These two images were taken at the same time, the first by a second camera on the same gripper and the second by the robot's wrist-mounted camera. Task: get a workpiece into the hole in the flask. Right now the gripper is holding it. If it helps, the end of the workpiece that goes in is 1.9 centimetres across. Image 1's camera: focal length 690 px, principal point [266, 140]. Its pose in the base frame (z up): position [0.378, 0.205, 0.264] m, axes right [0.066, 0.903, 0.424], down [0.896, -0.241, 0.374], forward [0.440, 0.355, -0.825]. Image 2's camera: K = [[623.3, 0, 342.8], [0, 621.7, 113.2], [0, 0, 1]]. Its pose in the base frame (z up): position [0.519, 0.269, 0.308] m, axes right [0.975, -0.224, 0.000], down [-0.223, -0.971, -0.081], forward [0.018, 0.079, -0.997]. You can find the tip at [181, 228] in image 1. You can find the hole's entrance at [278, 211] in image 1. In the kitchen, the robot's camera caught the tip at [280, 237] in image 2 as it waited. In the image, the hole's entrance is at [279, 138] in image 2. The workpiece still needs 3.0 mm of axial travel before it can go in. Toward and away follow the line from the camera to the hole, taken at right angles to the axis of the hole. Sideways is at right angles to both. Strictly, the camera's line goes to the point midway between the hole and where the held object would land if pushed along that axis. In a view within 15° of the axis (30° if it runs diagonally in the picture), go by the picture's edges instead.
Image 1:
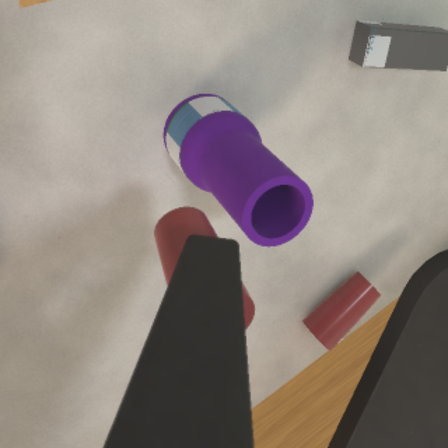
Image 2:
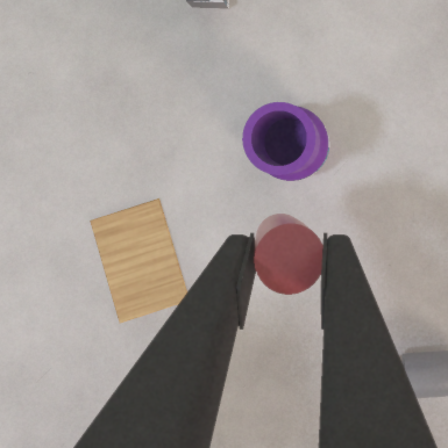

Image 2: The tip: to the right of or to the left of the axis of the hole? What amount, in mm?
right, 1.0 mm

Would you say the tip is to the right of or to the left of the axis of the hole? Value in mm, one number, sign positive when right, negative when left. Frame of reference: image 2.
1.0
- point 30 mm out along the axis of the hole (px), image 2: [268, 134]
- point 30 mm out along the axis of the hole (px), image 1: [323, 259]
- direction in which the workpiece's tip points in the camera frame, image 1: [-0.35, -0.53, 0.77]
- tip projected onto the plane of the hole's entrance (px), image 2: [281, 236]

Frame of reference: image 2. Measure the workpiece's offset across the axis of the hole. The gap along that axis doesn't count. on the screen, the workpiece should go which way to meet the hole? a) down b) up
b

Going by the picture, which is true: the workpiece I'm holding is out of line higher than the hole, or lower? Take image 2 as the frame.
lower

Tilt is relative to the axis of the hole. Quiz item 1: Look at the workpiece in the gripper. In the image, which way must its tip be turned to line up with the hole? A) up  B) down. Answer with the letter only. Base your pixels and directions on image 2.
B

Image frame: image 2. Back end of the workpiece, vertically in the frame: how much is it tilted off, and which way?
3°, down
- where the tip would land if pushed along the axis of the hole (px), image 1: [178, 224]
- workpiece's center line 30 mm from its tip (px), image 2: [287, 254]
